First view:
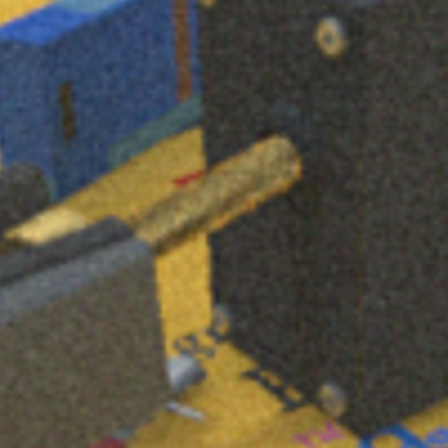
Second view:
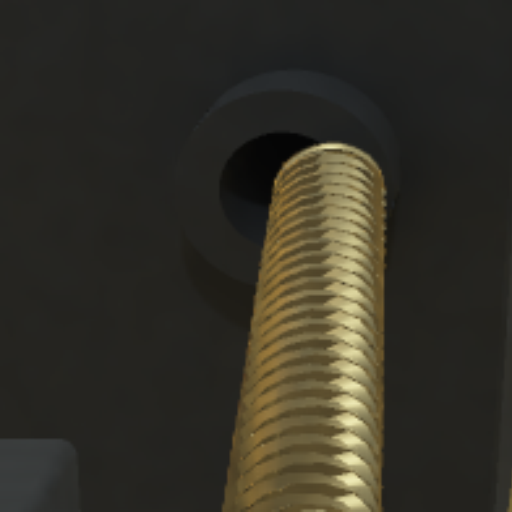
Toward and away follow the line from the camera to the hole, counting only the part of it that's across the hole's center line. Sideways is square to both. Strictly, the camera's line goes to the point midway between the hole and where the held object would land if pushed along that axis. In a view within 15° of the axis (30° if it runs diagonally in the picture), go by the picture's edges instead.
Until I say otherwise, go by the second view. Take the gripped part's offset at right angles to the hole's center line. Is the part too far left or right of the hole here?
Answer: right
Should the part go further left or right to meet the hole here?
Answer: left
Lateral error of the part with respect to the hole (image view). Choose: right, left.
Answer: Right
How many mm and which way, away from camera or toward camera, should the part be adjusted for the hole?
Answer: 2.1 mm away from the camera.
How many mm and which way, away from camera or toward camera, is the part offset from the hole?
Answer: 2.1 mm toward the camera.
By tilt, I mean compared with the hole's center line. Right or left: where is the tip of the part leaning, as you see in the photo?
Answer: left
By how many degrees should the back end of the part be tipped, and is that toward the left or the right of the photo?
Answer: 11°, toward the left.
